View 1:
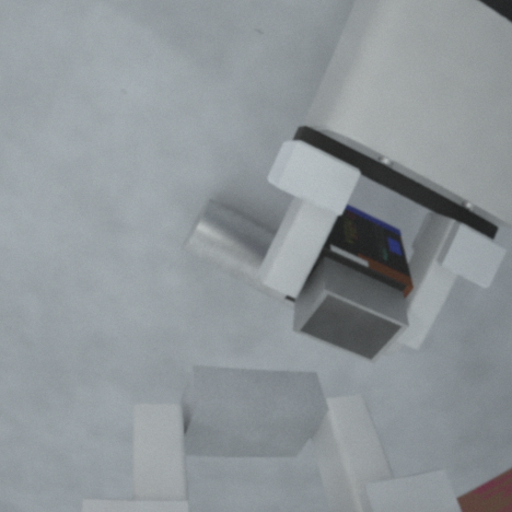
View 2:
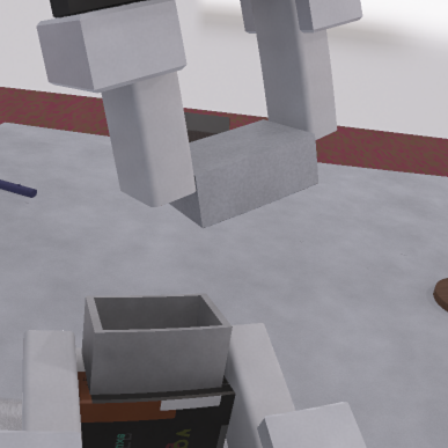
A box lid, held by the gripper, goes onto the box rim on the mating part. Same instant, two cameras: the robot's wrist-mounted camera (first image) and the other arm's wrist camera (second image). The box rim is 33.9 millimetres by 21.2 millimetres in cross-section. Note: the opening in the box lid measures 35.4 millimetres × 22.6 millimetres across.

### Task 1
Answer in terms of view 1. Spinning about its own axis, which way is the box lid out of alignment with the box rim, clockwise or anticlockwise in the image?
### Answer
It's out anticlockwise.

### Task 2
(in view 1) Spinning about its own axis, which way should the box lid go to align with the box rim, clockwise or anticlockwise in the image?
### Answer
It should go clockwise.

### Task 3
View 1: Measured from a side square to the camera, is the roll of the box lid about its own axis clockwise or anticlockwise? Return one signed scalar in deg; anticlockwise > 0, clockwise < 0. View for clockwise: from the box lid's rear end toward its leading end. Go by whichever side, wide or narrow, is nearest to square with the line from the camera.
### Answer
-23

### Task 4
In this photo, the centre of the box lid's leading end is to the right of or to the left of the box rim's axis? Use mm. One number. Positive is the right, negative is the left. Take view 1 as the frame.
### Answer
-32.8

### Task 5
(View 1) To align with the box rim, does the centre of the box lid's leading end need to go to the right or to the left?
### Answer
right

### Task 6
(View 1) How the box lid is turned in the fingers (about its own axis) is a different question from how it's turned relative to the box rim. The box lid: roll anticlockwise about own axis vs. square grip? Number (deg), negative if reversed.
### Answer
-8

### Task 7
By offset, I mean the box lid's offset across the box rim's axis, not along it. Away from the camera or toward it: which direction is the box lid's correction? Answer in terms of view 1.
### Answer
Toward the camera.

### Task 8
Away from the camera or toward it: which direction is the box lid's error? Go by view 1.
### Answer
Away from the camera.

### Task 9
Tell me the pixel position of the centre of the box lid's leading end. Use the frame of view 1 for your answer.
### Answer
(244, 395)

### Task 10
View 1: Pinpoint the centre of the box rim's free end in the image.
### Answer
(351, 329)

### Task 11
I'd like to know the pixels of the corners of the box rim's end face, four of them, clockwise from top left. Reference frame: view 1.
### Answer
(324, 289), (409, 326), (373, 363), (292, 330)

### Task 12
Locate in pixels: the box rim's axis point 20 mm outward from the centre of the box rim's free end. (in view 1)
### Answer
(353, 373)

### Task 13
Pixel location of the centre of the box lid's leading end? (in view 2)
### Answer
(240, 192)

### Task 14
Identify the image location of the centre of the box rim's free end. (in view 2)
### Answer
(156, 311)

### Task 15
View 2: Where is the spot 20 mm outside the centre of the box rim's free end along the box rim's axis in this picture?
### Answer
(163, 238)

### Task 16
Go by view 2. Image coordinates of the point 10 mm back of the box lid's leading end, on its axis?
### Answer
(236, 160)

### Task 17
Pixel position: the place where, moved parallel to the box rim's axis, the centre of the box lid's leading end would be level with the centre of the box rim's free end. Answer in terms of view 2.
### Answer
(229, 280)

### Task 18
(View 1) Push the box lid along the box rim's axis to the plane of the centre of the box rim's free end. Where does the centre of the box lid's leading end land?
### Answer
(255, 334)

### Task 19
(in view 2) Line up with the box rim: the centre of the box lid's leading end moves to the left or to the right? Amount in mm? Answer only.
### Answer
left, 18.9 mm

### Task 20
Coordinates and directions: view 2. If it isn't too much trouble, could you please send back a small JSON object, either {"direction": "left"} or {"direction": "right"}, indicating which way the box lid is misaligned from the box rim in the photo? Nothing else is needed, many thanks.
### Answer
{"direction": "right"}
